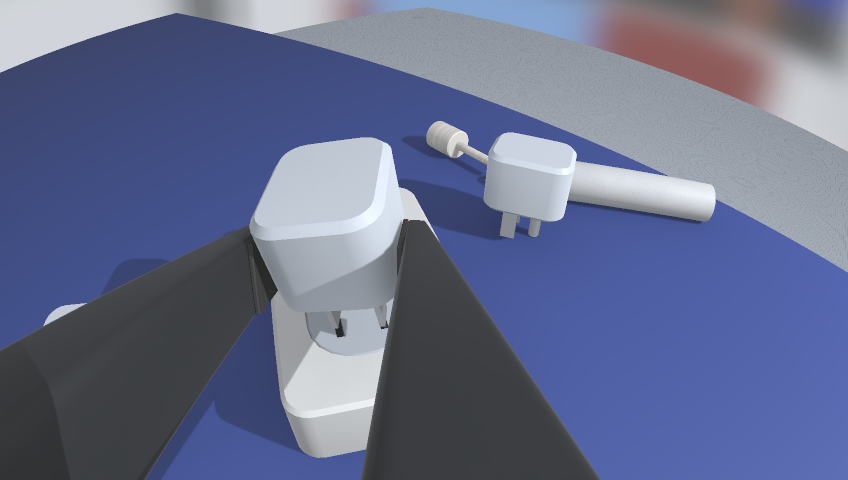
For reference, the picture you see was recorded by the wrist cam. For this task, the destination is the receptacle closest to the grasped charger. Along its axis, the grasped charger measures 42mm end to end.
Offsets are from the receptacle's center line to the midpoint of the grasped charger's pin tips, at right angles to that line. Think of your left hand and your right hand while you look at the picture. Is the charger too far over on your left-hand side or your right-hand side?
It's too far over on the right-hand side.
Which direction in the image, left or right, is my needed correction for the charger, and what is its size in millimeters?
Left, 1.7 mm
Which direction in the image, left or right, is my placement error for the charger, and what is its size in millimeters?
Right, 1.7 mm
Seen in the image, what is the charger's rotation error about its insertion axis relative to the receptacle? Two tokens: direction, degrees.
clockwise 18
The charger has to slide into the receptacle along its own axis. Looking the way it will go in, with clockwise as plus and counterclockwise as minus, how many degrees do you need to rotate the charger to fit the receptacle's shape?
-18°
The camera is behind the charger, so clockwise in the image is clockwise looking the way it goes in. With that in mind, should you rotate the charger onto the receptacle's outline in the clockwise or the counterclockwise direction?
Rotate it in the counterclockwise direction.
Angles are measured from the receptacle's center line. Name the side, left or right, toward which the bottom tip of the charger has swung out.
right
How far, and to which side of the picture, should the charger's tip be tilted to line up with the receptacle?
9° to the left
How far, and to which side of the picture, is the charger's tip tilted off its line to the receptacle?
9° to the right
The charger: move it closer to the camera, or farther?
Farther
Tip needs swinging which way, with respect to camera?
Toward the camera.
